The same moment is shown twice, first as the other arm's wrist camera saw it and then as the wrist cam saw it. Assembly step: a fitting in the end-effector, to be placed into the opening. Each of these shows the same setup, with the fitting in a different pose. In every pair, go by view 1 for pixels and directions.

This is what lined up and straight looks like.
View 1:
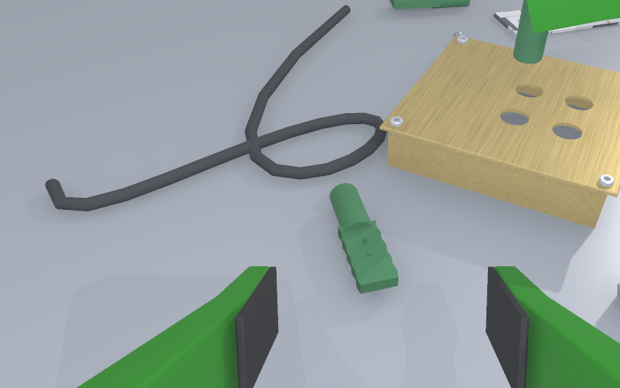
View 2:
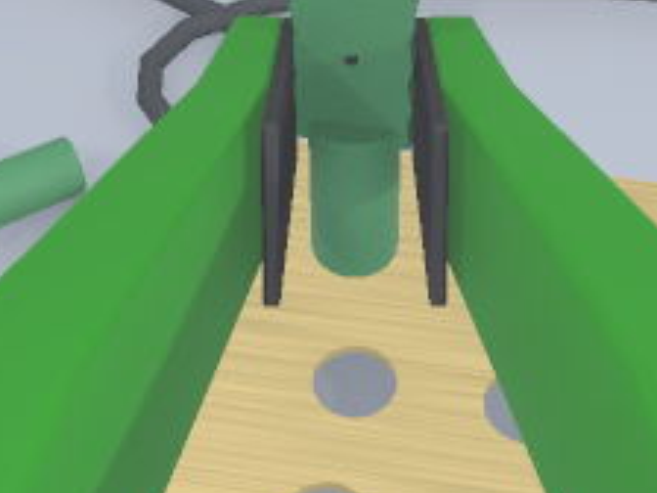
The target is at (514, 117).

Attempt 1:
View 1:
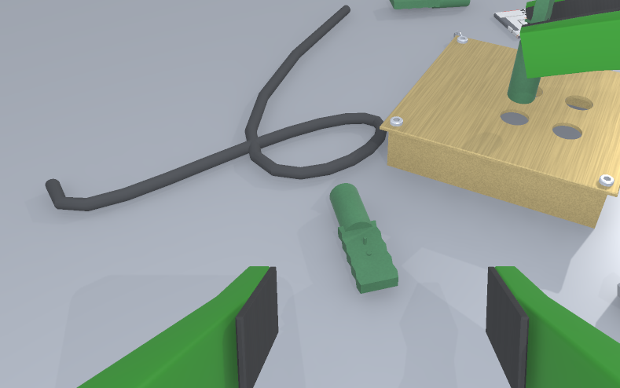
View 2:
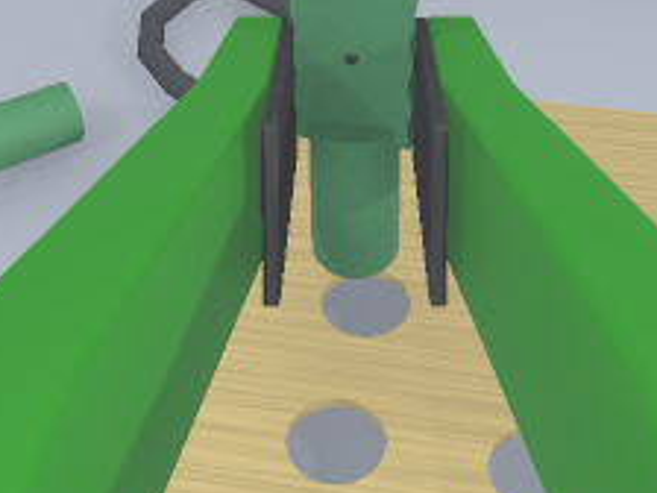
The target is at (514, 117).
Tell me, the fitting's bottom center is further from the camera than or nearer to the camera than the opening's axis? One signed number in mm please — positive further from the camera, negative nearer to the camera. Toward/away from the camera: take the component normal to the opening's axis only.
-1

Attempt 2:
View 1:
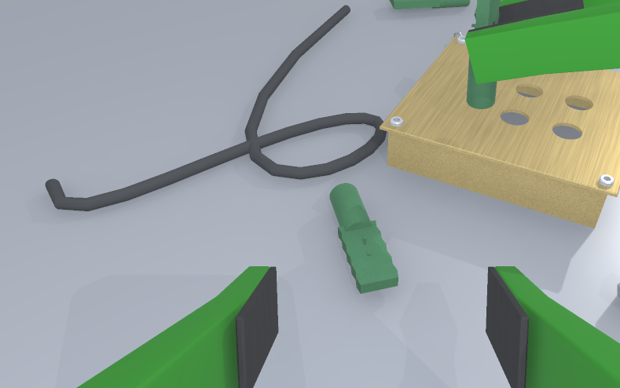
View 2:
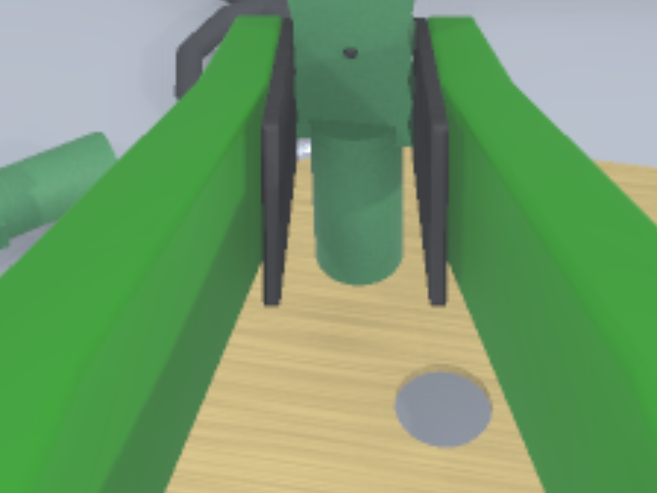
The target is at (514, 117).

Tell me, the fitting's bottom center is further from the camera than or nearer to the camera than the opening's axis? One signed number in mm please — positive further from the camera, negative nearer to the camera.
-11
